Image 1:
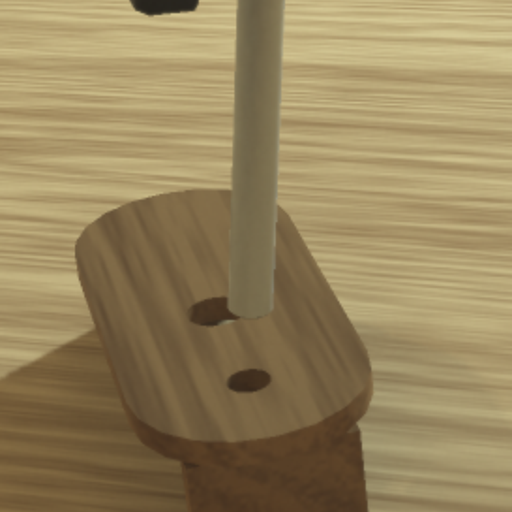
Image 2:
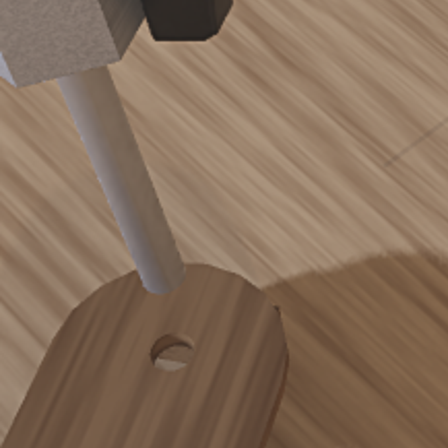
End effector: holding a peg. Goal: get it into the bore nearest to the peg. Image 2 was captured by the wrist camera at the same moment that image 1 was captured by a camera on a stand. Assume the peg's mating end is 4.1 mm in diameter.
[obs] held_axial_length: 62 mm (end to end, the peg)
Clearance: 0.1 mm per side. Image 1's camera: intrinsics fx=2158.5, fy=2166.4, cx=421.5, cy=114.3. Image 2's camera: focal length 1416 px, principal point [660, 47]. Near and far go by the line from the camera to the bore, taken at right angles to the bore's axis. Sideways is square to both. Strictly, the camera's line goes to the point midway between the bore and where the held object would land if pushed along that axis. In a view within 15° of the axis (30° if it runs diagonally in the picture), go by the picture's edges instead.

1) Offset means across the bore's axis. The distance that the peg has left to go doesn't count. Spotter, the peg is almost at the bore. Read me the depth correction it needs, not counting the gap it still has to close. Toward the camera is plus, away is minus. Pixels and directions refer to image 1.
-2.8 mm
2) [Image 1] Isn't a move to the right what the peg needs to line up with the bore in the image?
No
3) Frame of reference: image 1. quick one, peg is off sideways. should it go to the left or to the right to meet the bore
to the left
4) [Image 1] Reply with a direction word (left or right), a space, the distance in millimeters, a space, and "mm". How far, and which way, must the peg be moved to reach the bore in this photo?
left 0.9 mm
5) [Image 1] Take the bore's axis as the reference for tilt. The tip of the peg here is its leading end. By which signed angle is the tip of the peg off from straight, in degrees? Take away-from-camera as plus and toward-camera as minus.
+2°
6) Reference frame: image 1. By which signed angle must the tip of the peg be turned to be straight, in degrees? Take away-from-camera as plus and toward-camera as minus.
-2°
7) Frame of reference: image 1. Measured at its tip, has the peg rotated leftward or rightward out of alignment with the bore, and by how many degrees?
Leftward, 7°
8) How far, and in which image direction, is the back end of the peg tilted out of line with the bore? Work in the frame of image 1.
7° to the right
